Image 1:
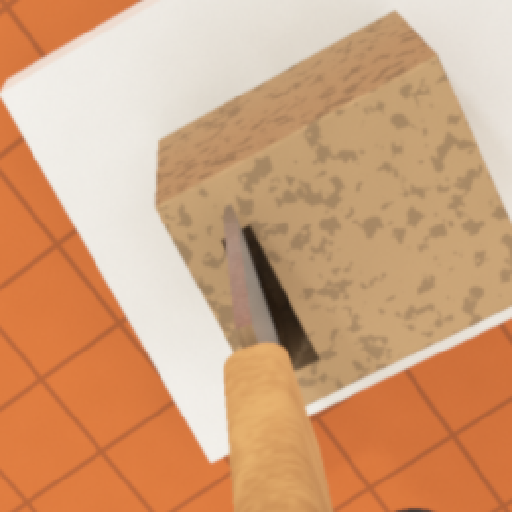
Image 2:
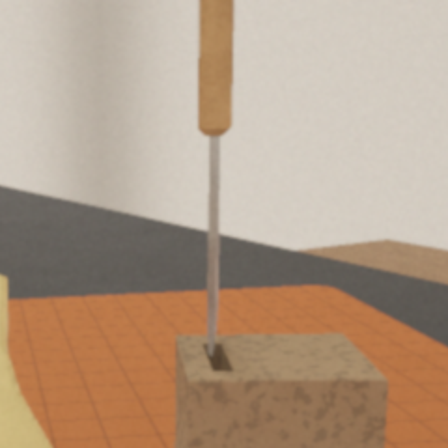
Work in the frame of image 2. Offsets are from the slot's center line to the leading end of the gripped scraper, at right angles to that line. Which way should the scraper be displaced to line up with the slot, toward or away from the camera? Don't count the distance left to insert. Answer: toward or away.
toward
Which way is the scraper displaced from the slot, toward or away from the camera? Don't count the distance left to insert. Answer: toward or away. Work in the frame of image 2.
away
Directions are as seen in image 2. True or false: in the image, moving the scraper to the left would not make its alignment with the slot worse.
False
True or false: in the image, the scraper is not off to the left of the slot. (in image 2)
False
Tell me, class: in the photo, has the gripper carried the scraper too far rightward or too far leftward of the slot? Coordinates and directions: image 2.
It has carried it too far leftward.
